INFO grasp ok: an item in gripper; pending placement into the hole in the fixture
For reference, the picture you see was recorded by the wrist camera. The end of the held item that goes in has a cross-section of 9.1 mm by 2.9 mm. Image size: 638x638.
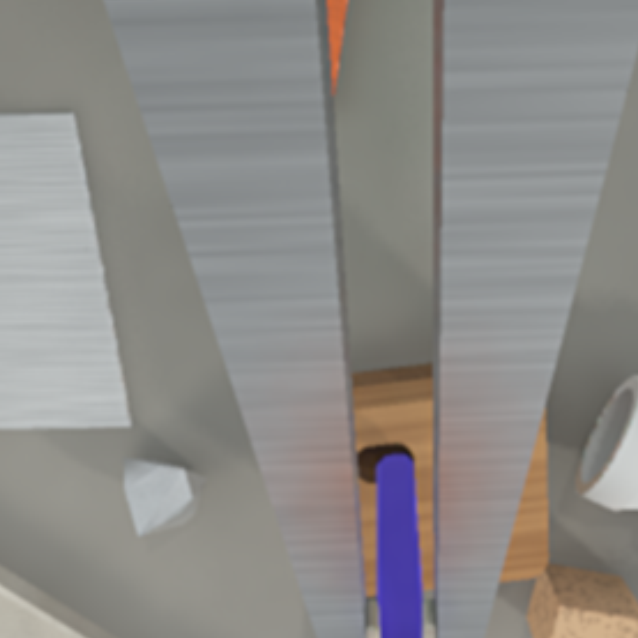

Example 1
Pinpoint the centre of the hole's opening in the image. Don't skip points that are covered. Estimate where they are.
(384, 463)
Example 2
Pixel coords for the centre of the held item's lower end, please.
(395, 458)
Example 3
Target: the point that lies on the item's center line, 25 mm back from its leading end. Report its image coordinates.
(397, 509)
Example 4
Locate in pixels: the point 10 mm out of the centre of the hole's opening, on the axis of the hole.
(383, 472)
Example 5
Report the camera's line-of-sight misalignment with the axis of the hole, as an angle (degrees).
12
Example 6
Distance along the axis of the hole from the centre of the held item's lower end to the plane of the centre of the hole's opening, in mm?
Hard to tell when looking along the axis: roughly 0 to 21 mm. A look from the side would help.
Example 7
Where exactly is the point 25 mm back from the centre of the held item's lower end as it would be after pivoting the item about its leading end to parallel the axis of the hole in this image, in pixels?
(394, 482)
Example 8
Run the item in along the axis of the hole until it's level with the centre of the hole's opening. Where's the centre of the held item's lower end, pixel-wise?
(395, 455)
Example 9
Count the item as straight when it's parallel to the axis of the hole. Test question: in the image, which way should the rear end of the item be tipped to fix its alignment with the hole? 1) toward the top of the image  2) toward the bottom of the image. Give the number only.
1
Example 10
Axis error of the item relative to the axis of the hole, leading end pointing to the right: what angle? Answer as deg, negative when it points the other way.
-1
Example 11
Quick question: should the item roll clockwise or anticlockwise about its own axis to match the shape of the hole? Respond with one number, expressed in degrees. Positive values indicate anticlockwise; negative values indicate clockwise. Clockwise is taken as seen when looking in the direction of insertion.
1
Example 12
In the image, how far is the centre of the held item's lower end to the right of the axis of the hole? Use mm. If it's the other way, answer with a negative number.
2.9
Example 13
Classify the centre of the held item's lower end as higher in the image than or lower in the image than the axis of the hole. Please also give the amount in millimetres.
2.0 mm higher
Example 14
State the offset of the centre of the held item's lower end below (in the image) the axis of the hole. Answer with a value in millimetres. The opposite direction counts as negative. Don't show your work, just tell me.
-2.0
